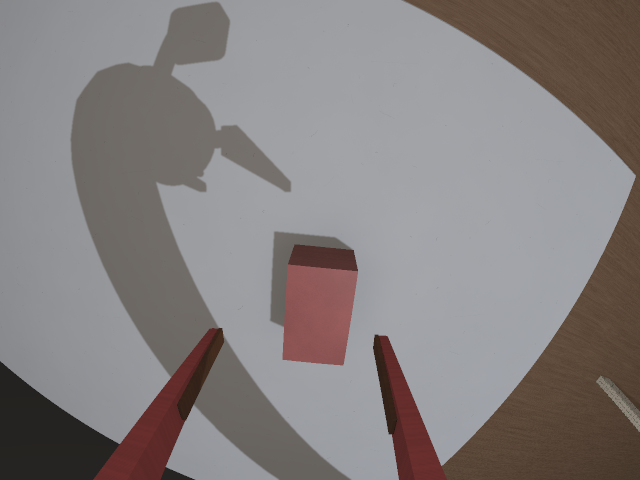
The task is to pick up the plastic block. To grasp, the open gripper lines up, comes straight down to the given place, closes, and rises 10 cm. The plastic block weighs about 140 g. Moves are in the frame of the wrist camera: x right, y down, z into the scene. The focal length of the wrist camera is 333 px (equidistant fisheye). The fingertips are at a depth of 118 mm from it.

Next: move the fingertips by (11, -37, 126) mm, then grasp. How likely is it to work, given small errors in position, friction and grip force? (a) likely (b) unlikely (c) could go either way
b
